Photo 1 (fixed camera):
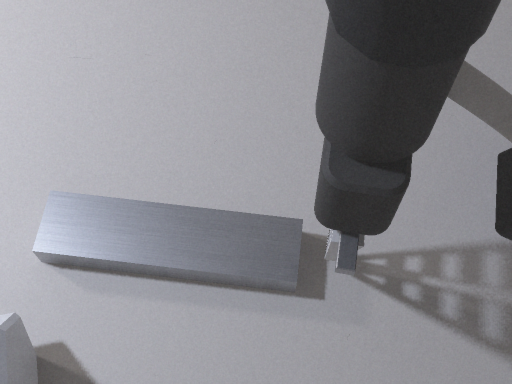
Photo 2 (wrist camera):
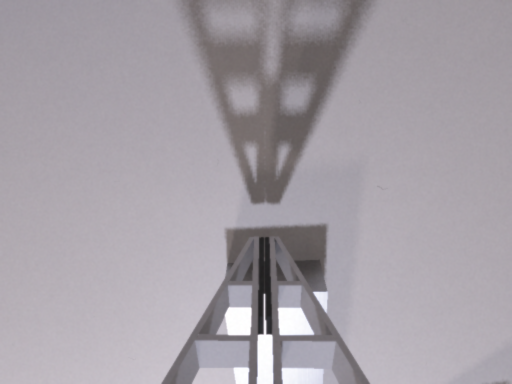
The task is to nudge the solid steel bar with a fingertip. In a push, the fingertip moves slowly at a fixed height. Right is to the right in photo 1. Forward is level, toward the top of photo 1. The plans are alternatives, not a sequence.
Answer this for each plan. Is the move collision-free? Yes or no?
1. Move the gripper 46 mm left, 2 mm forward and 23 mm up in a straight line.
Yes
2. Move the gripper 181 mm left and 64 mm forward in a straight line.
No
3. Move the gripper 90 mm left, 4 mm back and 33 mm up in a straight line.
Yes
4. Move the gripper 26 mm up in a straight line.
Yes
